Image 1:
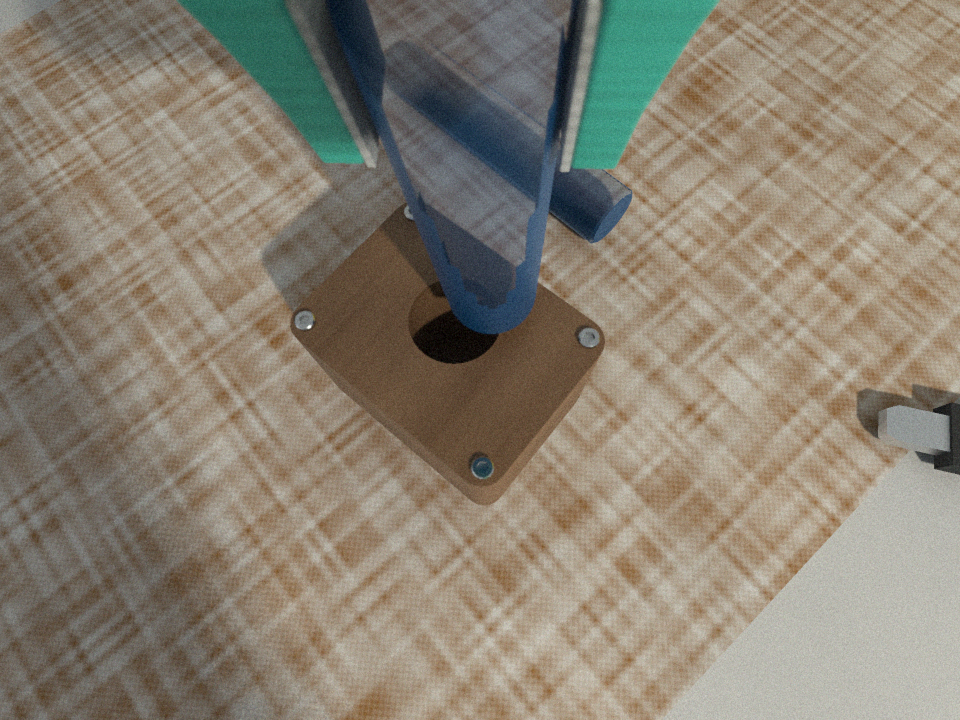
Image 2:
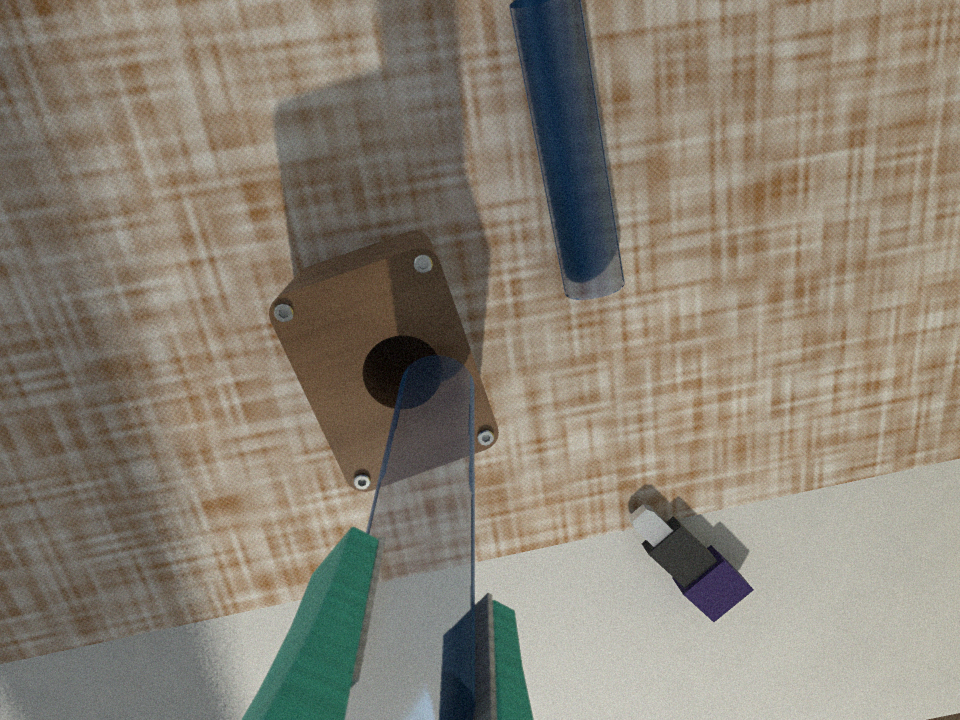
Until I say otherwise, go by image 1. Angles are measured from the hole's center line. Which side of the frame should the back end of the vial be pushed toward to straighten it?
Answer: Right
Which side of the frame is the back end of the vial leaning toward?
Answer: Left
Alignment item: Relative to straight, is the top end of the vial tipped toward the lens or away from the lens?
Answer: The top end is tipped 10° toward the lens.
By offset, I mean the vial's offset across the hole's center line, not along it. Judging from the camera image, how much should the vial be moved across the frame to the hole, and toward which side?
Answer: 11.2 mm toward the left
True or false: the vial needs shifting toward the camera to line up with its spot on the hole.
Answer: True
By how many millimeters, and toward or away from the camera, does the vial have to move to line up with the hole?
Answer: 3.7 mm toward the camera.
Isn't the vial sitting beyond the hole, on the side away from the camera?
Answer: Yes
